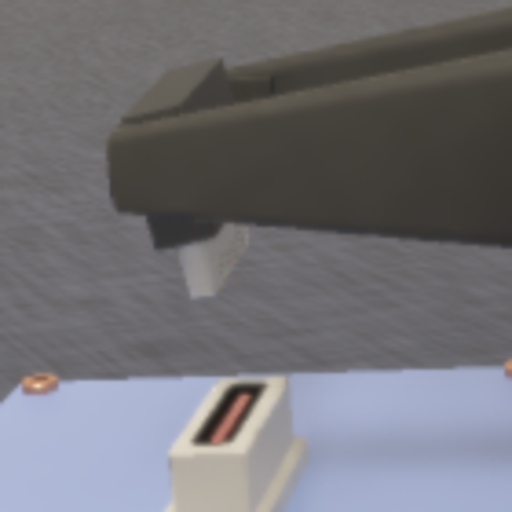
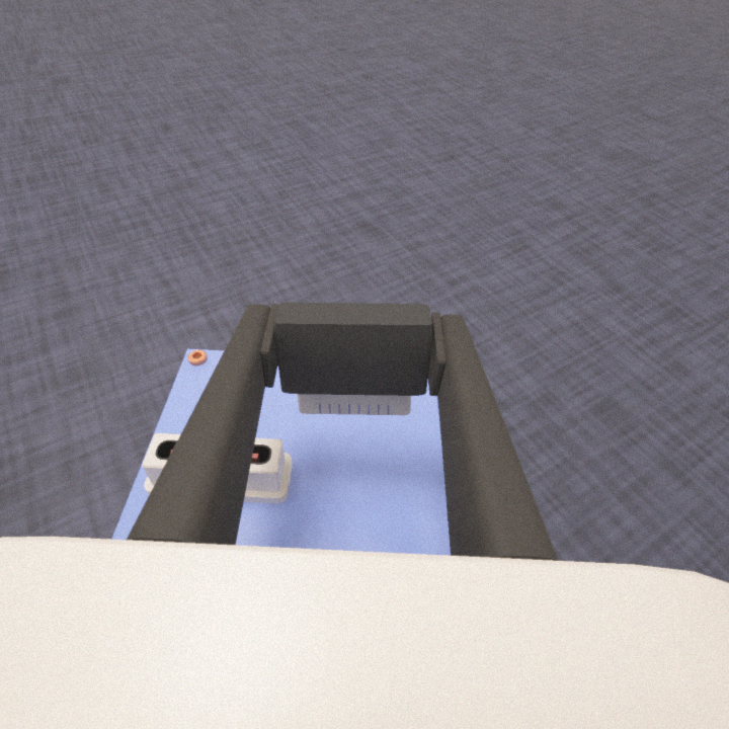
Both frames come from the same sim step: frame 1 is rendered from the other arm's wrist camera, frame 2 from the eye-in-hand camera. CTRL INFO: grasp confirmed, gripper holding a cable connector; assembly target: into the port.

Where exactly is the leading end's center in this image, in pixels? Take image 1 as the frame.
(221, 269)
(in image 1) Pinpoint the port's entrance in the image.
(230, 412)
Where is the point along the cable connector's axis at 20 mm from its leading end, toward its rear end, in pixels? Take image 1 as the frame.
(189, 149)
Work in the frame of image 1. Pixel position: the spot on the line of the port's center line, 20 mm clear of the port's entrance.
(219, 277)
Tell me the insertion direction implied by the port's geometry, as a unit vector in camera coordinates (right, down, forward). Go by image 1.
[0.11, 0.95, 0.30]
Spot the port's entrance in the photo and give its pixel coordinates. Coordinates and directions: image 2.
(214, 452)
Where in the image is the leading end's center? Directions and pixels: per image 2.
(354, 409)
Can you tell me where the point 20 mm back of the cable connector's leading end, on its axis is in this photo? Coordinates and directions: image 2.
(353, 349)
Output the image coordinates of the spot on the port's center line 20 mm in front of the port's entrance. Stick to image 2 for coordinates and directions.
(199, 407)
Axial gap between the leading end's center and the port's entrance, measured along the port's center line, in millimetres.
12.3 mm
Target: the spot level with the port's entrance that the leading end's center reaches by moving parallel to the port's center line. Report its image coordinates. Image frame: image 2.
(352, 435)
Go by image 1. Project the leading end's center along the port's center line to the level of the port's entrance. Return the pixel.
(227, 344)
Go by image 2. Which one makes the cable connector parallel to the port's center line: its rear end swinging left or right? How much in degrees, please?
1° right
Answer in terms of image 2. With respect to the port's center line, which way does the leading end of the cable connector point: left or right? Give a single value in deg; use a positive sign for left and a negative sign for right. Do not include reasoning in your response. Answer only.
-1
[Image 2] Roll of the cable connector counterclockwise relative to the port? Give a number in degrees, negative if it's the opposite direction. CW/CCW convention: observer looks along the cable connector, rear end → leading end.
0
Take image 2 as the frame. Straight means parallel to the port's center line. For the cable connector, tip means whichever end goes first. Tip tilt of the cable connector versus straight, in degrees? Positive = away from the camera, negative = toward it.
-10°
